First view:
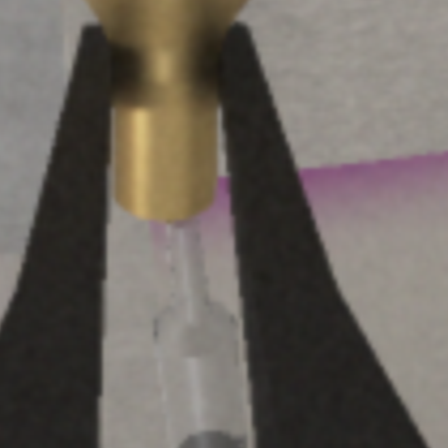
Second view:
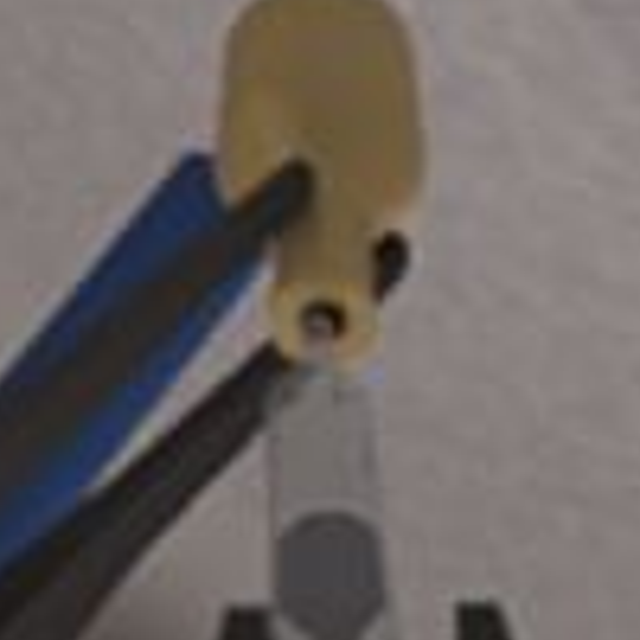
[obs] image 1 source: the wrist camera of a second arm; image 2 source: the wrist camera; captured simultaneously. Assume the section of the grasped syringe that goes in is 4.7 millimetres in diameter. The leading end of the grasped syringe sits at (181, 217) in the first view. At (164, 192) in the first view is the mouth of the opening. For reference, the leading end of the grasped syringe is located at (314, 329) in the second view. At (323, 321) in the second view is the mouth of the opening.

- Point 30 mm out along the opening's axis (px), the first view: (163, 370)
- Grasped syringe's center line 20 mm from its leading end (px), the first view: (193, 321)
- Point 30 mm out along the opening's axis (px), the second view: (326, 480)
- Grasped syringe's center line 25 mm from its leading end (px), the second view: (320, 427)
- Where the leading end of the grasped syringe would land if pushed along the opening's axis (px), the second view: (314, 307)
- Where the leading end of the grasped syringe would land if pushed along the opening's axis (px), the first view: (181, 188)
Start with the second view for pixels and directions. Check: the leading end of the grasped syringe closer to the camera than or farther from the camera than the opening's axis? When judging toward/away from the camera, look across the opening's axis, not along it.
Closer
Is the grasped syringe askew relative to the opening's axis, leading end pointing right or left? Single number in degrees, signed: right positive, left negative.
-1
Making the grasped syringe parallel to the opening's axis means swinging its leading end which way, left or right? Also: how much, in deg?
1° right
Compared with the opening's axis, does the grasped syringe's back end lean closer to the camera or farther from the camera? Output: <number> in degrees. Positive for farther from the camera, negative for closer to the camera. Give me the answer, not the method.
-10
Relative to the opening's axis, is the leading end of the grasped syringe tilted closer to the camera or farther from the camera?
Farther
